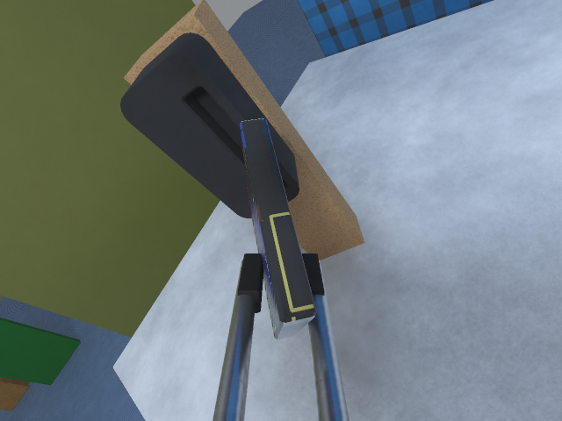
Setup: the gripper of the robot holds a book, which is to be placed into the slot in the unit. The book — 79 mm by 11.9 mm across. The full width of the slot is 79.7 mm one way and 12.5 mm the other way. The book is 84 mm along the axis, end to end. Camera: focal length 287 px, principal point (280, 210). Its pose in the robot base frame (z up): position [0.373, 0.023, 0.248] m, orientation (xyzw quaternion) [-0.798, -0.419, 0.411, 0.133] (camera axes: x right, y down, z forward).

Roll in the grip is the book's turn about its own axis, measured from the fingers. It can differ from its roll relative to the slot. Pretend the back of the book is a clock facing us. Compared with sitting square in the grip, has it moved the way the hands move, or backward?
It has moved the way the hands move, 2.4°.
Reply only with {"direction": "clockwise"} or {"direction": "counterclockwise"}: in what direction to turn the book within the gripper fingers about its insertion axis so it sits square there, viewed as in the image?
{"direction": "counterclockwise"}
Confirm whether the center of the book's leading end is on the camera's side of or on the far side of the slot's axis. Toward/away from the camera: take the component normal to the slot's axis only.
Far side
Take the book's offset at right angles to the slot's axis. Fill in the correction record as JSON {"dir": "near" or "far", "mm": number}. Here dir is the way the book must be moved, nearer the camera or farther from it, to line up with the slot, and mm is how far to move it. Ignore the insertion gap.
{"dir": "near", "mm": 4.0}
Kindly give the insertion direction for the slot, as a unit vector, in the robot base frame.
[-0.95, 0.31, 0.00]
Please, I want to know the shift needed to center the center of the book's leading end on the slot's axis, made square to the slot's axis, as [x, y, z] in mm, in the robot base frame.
[-1.1, -3.3, 8.1]
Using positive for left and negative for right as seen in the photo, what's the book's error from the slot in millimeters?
-7.9 mm
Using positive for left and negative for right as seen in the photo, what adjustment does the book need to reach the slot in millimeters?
+7.9 mm
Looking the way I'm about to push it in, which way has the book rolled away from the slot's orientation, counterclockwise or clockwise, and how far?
Clockwise, 33.2°.
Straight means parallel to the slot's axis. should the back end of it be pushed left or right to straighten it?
left
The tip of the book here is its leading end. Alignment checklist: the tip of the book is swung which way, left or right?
left
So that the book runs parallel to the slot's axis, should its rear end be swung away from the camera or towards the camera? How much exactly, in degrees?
Towards, 15.4 degrees
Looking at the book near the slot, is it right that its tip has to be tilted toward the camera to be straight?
No
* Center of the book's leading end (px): (256, 171)
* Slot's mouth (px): (242, 149)
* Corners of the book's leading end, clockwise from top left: (241, 120), (264, 117), (265, 204), (250, 206)
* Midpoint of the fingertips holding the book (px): (281, 263)
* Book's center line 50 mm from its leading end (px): (274, 256)
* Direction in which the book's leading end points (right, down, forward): [-0.21, -0.87, 0.44]
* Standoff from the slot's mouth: 14.0 mm
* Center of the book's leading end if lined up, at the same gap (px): (241, 164)
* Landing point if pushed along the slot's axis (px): (256, 156)
